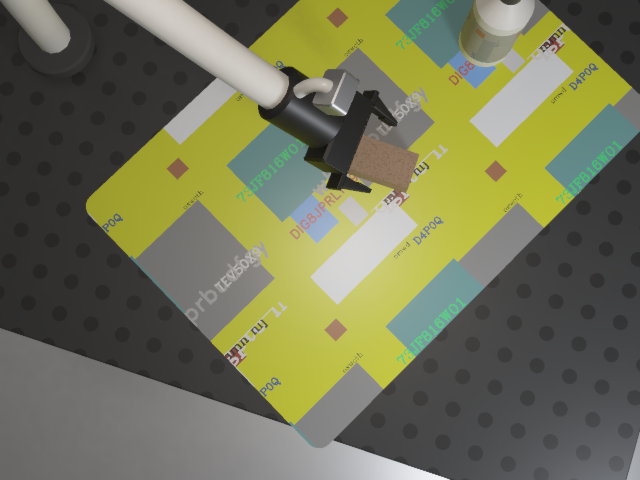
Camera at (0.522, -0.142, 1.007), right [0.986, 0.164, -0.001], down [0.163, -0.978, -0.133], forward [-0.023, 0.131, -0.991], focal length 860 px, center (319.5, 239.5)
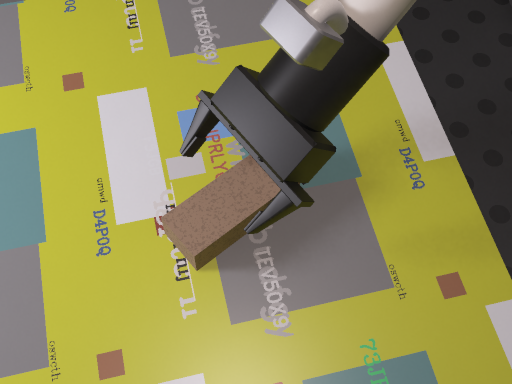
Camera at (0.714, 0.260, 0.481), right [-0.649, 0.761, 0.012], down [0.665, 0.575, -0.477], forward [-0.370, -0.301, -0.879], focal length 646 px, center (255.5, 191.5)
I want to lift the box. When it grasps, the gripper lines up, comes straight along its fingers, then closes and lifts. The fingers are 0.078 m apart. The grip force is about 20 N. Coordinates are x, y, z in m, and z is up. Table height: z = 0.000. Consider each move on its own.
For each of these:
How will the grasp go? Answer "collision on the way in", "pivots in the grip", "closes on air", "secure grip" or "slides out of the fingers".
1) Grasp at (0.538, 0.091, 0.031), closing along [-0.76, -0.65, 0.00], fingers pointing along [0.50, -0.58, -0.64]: slides out of the fingers
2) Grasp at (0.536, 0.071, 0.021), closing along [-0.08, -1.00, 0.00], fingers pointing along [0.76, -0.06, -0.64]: collision on the way in
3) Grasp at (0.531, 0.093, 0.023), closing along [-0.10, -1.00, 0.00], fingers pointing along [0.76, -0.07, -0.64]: secure grip
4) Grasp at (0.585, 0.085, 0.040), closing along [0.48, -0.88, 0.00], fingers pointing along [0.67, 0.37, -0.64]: closes on air
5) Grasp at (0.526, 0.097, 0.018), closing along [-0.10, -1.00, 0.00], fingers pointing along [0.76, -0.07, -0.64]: secure grip
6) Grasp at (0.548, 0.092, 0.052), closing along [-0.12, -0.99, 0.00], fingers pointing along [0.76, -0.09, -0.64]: closes on air
